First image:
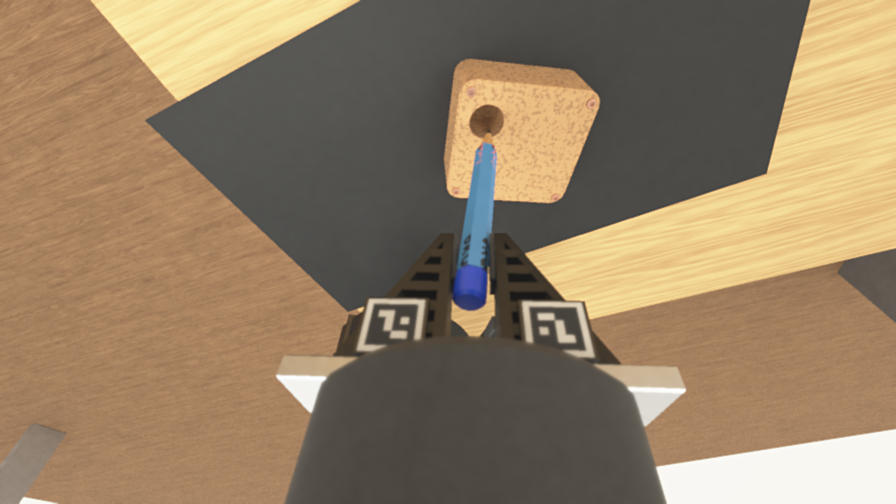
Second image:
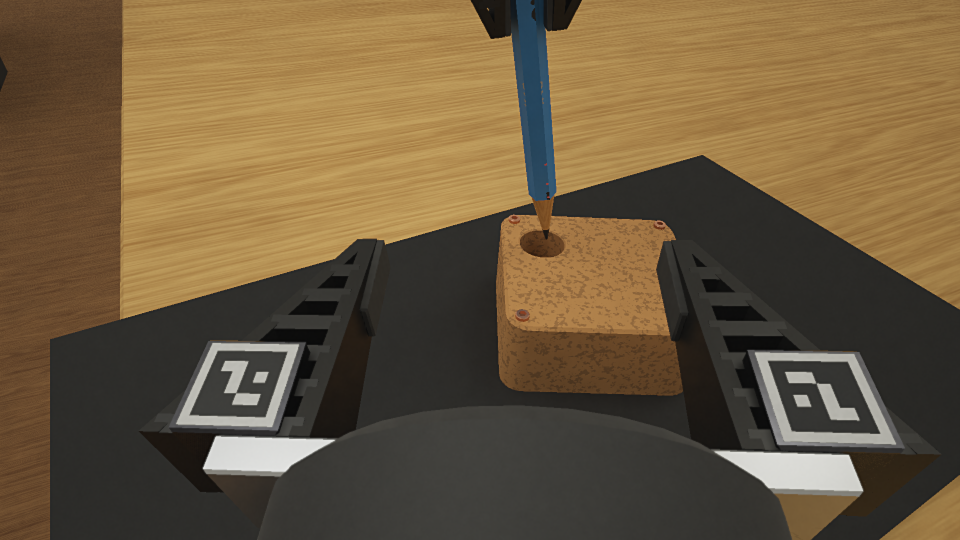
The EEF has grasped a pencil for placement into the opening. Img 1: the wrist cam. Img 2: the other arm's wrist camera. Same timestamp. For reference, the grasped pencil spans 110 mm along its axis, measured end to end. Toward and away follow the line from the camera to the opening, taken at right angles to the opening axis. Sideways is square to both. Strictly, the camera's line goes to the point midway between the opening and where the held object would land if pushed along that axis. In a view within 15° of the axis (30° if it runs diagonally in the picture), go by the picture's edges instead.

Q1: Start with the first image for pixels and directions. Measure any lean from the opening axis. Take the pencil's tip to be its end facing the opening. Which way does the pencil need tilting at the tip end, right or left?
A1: Left

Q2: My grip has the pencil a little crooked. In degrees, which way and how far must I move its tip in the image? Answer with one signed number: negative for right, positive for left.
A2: 11°

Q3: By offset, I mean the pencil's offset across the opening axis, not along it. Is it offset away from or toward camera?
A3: Away

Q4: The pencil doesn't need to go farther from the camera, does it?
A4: No, it doesn't.

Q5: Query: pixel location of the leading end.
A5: (489, 130)

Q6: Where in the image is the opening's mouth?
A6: (486, 122)

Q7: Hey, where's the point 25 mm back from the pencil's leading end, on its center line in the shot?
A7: (486, 155)

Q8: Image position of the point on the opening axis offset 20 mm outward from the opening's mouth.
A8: (492, 140)

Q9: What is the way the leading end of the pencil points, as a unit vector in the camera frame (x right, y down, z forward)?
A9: [0.14, -0.70, 0.70]

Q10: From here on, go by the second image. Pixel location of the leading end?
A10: (546, 238)

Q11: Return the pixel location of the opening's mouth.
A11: (542, 242)

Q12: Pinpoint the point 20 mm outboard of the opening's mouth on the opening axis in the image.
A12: (548, 200)

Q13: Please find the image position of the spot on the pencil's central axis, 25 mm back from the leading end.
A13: (541, 185)

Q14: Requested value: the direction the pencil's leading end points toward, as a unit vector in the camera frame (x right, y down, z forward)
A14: [0.15, 0.73, 0.67]

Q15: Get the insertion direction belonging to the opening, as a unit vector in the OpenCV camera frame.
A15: [-0.05, 0.76, 0.64]

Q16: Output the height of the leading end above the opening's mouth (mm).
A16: 4.0

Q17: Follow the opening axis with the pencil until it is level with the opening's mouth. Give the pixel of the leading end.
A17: (545, 246)

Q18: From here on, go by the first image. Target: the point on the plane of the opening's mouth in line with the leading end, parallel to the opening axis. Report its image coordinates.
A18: (487, 127)
